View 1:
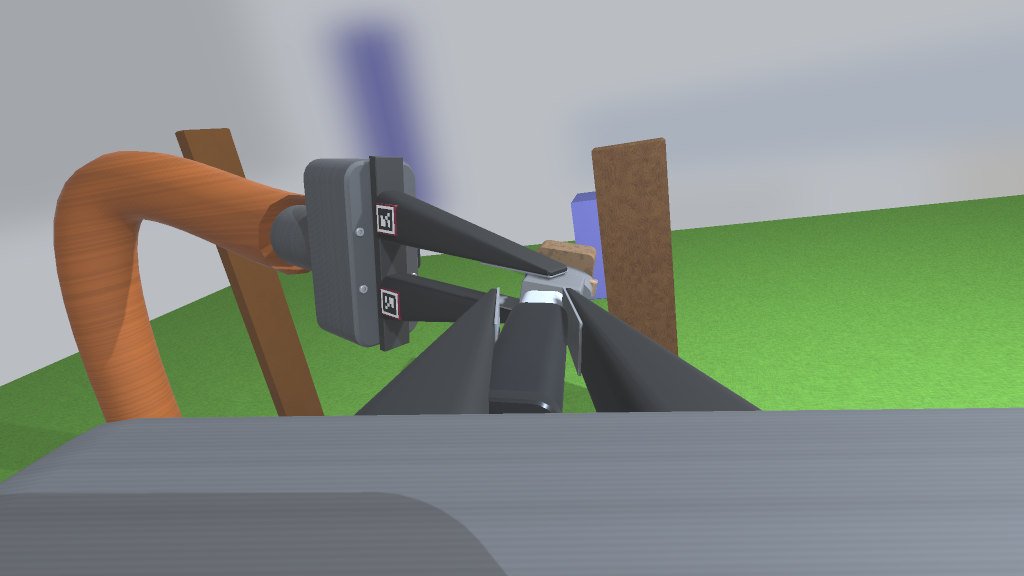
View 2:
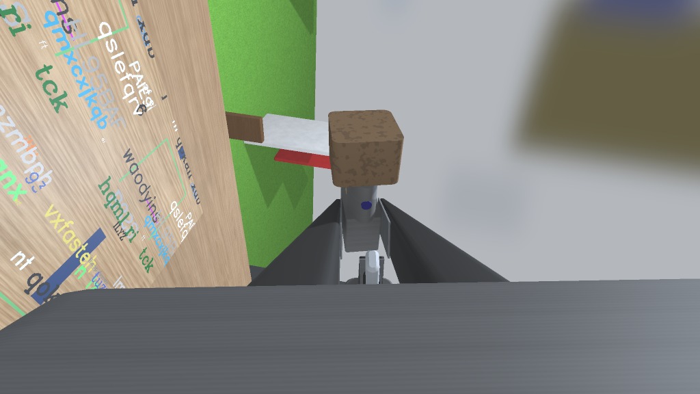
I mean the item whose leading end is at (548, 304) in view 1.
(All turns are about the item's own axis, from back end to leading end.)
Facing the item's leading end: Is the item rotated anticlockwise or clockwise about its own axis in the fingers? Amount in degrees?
5.5° clockwise
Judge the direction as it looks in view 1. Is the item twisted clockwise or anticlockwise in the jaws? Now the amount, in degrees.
5.5° clockwise
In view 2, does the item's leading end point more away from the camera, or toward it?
away
